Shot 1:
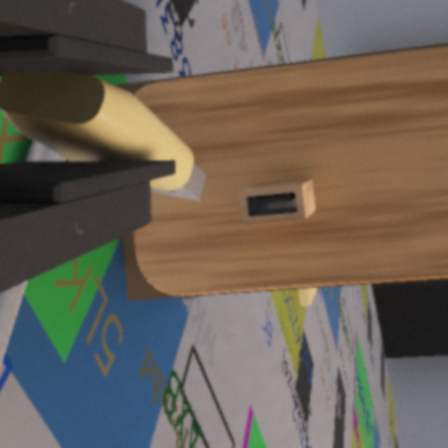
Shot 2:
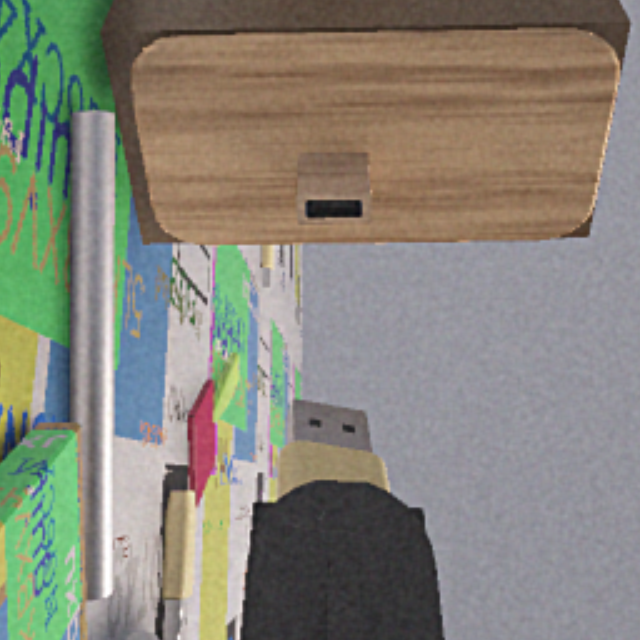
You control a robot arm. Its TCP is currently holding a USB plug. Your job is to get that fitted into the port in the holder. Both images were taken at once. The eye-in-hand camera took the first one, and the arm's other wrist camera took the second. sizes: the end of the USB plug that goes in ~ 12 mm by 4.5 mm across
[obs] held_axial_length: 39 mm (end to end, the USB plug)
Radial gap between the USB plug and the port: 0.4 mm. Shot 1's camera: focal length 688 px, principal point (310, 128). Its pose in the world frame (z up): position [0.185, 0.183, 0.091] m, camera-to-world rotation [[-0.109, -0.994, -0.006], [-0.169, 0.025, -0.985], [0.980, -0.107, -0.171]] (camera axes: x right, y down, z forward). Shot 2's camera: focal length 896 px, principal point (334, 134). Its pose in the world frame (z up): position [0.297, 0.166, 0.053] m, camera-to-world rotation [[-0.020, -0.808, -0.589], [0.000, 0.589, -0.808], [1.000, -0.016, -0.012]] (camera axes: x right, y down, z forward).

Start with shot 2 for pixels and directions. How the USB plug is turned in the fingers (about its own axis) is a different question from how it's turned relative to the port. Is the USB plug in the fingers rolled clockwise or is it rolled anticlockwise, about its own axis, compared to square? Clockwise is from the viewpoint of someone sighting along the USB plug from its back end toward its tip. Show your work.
Across its tip, its midline runs from (289, 409) to (363, 422)
Square in the fingers, that would run from (288, 415) to (364, 416)
So it's rolled about 11° clockwise
Answer: Clockwise
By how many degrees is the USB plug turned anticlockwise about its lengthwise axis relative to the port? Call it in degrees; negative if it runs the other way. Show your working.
Across its tip, its midline runs from (289, 409) to (363, 422)
Matched to the port, that would run from (288, 418) to (364, 413)
So it's rolled about 16° clockwise
Answer: -16
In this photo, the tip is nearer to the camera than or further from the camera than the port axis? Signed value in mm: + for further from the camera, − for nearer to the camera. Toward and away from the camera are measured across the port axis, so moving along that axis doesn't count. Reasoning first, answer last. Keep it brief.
Shot 2: tip at (326, 416), port at (333, 209)
Shot 1: tip at (168, 181), port at (271, 204)
Let g be the gap along the axis, d the offset away from shot 2's camera, and s the offset to the right in shot 2
s ≈ -1.2 mm
In shot 2 it looks 32.4 mm out along the axis: 0.65 g + 0.76 d = 32.4
In shot 1 it looks -11.7 mm across the axis (down is positive): 0.89 d + 0.45 s = -11.7
Solving: g = 64.5 mm, d = -12.5 mm
Answer: -12.5
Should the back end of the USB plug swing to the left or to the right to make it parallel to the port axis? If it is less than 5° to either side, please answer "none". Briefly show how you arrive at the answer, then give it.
Tip at (326, 416)
10 mm back along its center line: (329, 456)
If it were straight, that would be at (325, 473)
The difference has a component of 4.2 px to the right
At about 6.79 px/mm, that's 4.2 / 6.79 = 0.6 mm
Its back end leans asin(0.6 / 10) = 3° that way, so its tip points to the left
Answer: none
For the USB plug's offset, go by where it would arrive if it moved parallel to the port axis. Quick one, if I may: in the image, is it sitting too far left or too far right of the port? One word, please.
left
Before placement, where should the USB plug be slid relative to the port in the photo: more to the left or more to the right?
It should be slid more to the right.
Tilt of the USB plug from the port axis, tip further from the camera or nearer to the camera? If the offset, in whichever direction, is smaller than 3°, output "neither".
Further
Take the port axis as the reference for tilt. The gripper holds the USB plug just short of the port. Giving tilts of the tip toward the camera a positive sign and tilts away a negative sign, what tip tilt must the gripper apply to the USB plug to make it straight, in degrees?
+19°
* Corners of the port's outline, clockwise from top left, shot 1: (246, 196), (295, 191), (297, 212), (248, 217)
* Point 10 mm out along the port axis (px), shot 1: (262, 210)
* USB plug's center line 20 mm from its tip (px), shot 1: (119, 145)
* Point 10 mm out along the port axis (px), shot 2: (333, 239)
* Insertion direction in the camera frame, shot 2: [0.00, -0.59, 0.81]
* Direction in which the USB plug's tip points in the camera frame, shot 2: [-0.06, -0.29, 0.95]
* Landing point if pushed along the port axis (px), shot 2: (328, 164)
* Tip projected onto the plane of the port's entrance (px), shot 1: (263, 155)
